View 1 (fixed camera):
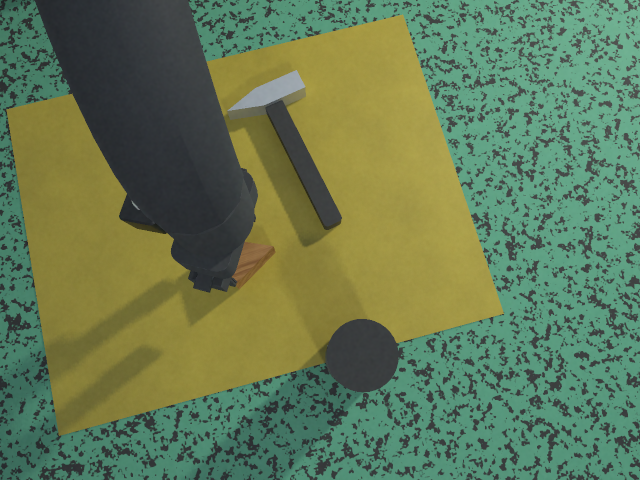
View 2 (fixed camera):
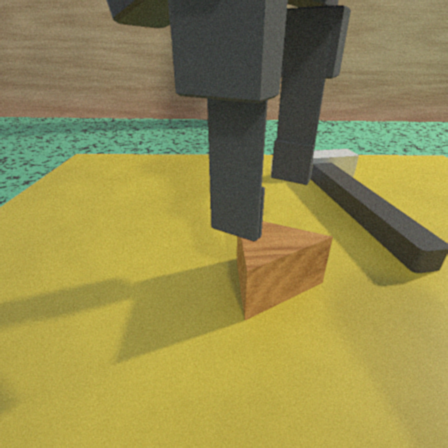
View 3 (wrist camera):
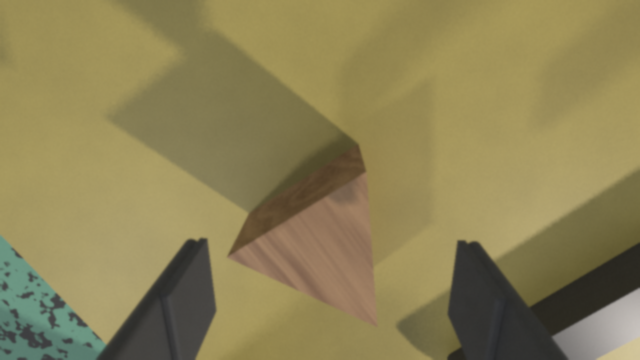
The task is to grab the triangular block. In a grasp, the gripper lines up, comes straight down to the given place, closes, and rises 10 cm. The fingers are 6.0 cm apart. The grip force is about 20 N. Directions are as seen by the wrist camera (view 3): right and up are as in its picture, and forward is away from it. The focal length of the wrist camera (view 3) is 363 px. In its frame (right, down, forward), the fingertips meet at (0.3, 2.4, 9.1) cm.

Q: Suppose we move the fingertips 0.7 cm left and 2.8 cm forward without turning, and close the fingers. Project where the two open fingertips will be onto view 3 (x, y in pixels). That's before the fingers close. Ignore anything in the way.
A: (215, 252) and (398, 254)

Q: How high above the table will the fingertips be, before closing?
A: 2.5 cm

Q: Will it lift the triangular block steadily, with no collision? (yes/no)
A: yes
